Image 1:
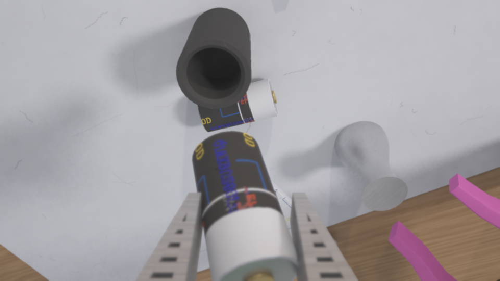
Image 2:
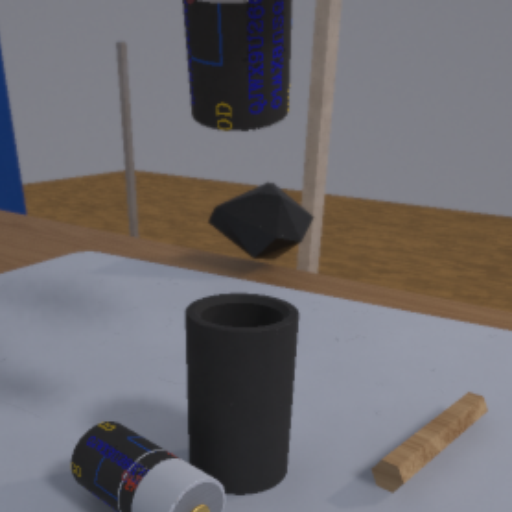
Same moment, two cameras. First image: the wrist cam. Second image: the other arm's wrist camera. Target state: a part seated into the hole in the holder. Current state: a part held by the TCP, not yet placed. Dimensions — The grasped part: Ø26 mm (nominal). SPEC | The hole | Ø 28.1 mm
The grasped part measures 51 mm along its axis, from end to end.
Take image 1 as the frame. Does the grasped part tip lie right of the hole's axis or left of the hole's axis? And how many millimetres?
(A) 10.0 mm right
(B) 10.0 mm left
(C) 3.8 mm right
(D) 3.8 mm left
A
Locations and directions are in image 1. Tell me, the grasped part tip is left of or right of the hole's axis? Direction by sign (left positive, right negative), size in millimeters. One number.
-10.0
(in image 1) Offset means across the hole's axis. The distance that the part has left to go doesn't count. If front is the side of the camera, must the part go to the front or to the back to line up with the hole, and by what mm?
To the front, 6.1 mm.
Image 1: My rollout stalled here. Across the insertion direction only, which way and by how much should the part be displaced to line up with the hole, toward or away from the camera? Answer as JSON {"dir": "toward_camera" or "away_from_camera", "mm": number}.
{"dir": "toward_camera", "mm": 6.1}
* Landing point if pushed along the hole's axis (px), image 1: [231, 89]
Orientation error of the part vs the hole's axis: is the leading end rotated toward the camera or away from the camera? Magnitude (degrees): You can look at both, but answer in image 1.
Toward, 9 degrees
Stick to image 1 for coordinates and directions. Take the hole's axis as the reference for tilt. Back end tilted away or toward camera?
away
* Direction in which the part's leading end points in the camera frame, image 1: [-0.22, -0.69, 0.69]
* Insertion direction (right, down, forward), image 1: [0.00, -0.55, 0.83]
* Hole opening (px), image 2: [242, 310]
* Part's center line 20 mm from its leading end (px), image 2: [238, 24]
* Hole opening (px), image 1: [213, 76]
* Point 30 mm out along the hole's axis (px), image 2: [244, 215]
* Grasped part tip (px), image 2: [240, 113]
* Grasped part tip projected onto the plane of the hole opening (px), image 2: [236, 322]
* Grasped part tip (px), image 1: [225, 155]
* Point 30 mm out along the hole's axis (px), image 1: [208, 103]
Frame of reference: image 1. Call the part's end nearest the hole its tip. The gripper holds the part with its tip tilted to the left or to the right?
The tip is tilted to the left.
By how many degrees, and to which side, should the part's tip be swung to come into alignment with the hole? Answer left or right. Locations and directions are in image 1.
15 degrees, right
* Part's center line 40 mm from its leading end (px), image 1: [250, 248]
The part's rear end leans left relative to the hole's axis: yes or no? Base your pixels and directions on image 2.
Yes
